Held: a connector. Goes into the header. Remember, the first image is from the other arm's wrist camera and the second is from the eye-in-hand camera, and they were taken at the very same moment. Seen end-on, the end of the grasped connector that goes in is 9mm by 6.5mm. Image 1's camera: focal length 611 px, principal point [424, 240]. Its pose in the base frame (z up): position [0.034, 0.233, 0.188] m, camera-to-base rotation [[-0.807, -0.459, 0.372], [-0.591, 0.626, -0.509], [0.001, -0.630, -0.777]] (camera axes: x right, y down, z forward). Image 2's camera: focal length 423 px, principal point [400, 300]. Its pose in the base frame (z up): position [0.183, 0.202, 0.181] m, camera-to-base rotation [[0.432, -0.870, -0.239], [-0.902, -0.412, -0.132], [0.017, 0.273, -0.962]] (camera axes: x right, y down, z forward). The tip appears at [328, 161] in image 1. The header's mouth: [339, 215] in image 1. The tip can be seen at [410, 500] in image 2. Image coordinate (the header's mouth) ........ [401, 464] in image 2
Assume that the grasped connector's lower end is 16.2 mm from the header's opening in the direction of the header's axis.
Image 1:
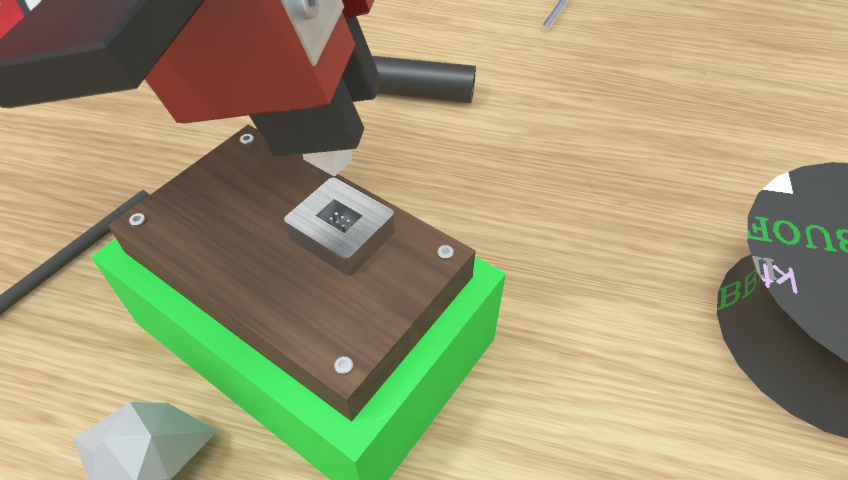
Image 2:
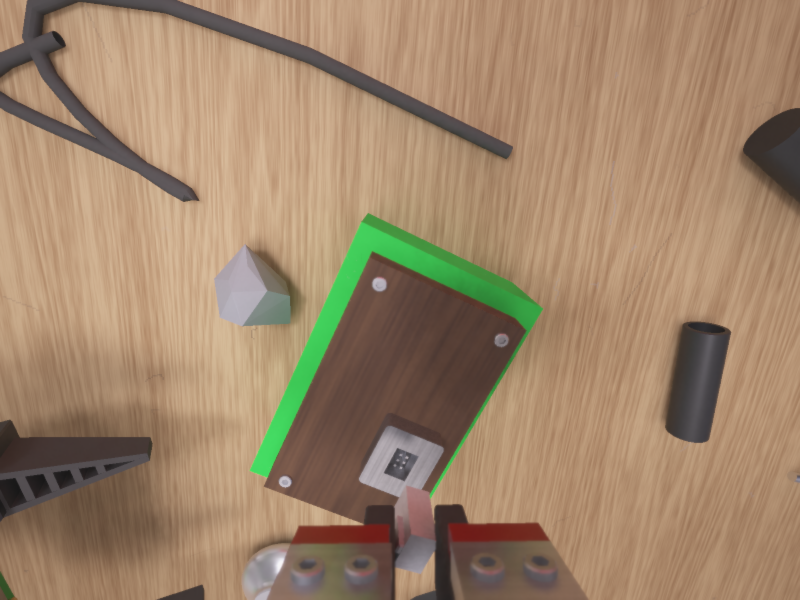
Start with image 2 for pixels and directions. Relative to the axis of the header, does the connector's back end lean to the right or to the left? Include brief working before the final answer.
Tip at [410, 500]
10 mm back along its center line: [413, 534]
If it were straight, that would be at [412, 531]
The difference has a component of 1.7 px to the right
At about 4.24 px/mm, that's 1.7 / 4.24 = 0.4 mm
Its back end leans asin(0.4 / 10) = 2° that way, so its tip points to the left
So: right
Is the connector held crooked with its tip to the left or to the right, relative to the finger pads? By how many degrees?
3° left
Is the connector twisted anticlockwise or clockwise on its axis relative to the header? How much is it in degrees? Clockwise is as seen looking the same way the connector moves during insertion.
3° anticlockwise
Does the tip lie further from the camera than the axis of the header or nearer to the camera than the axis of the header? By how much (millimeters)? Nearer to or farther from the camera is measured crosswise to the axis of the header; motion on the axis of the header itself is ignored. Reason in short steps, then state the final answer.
Image 2: tip at [410, 500], header at [401, 464]
Image 1: tip at [328, 161], header at [339, 215]
Let g be the gap along the axis, d the offset away from image 2's camera, and s the offset to the right in image 2
s ≈ 2.2 mm
In image 2 it looks 8.7 mm out along the axis: 0.6 g + 0.8 d - 0.01 s = 8.7
In image 1 it looks 12.7 mm out along the axis: 0.67 g - 0.26 d + 0.7 s = 12.7
Solving: g = 16.2 mm, d = -1.2 mm
So: 1.2 mm nearer
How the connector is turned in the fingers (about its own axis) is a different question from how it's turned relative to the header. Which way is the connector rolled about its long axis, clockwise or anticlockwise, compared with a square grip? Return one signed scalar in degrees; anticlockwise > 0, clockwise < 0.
-23
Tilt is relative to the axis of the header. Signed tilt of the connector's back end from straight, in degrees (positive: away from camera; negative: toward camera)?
+5°
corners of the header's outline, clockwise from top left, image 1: [315, 215], [334, 198], [363, 215], [344, 233]
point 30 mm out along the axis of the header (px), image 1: [323, 121]
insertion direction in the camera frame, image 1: [0.00, 0.63, 0.78]
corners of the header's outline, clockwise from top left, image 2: [397, 447], [418, 456], [404, 481], [383, 473]
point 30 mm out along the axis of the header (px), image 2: [403, 550]
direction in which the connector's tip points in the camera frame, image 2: [-0.06, -0.35, 0.94]
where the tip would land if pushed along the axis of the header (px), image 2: [408, 460]
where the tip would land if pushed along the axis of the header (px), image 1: [335, 208]
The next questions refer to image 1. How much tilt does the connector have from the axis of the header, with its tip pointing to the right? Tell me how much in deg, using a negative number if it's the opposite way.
-5
